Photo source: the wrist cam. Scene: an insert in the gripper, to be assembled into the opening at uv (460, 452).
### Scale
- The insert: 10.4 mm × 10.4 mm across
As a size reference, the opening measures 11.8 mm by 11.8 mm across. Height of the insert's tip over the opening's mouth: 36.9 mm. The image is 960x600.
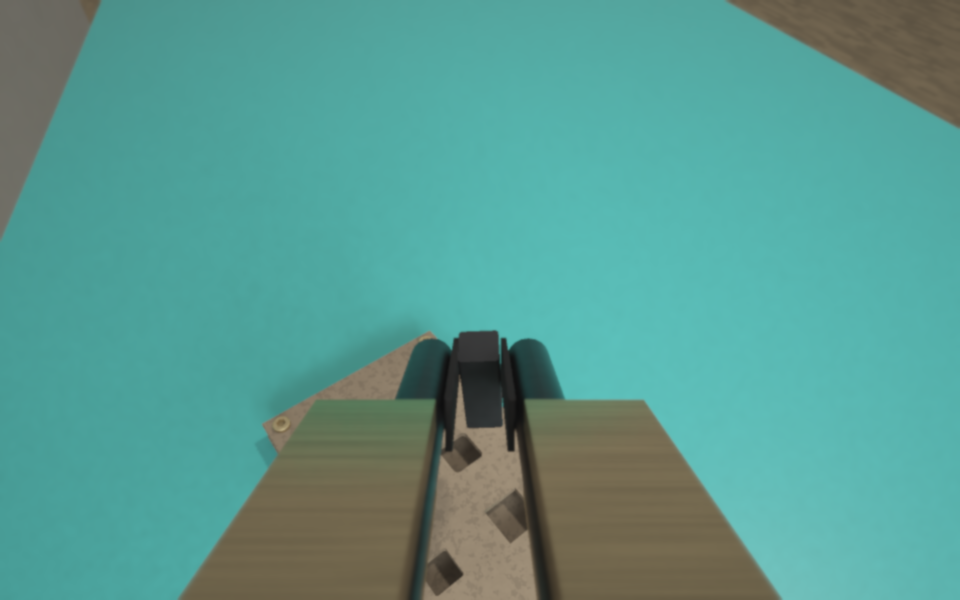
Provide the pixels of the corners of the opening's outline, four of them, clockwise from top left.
(436,449), (463,431), (484,454), (456,474)

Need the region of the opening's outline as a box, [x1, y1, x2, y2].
[436, 431, 484, 474]

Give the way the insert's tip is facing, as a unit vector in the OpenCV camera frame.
[0.06, 0.72, 0.69]

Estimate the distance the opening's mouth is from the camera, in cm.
20.2 cm

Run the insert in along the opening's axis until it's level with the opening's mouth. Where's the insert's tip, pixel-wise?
(483,474)

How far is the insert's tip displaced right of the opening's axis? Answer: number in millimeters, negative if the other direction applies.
+7.8

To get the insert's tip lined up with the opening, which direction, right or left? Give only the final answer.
Left

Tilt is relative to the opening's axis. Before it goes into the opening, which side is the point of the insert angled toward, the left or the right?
It's angled toward the right.

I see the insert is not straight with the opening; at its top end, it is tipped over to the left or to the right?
It is tipped to the left.

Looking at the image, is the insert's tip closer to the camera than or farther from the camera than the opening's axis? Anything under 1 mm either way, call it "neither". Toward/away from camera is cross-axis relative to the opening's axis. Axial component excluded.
Closer

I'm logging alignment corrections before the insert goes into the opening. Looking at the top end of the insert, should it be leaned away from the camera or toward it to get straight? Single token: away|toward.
toward

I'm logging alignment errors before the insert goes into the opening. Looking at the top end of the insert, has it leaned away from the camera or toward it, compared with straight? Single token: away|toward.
away
